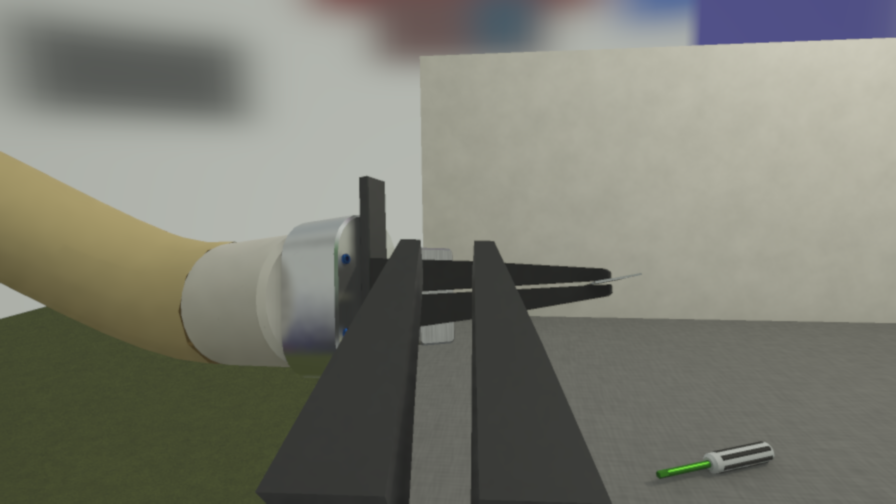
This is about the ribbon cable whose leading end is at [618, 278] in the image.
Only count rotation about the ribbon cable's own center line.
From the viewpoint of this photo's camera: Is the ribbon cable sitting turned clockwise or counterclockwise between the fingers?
Counterclockwise
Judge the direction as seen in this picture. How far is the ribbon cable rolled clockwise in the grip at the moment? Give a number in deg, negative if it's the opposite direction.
-8
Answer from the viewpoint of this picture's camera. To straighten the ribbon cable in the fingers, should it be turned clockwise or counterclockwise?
Clockwise
